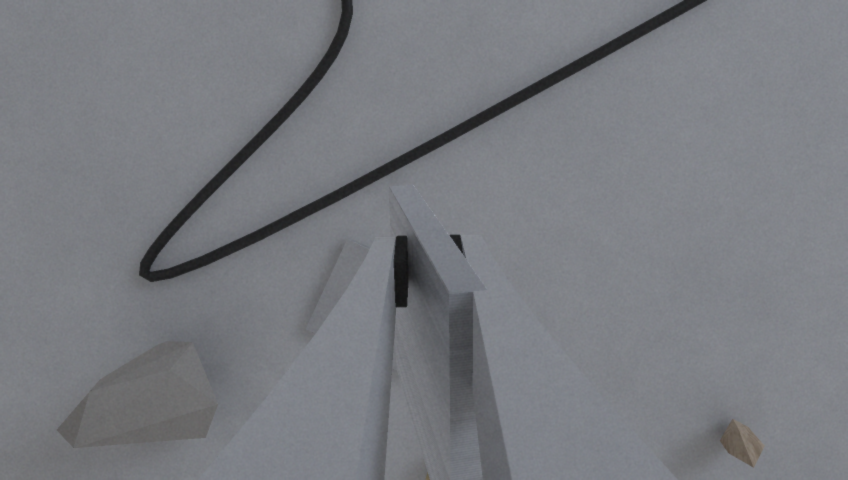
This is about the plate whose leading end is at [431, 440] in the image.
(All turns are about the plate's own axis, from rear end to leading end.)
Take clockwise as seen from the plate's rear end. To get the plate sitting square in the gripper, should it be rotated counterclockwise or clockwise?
Clockwise
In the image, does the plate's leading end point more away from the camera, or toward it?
Away
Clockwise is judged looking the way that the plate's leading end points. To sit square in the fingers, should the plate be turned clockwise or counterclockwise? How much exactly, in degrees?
11° clockwise
